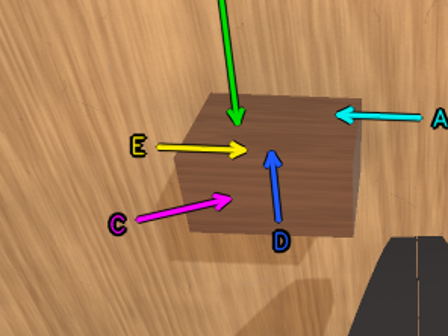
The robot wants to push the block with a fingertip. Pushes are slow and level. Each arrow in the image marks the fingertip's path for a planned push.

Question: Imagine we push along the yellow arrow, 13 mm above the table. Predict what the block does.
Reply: It slides along with almost no turn.
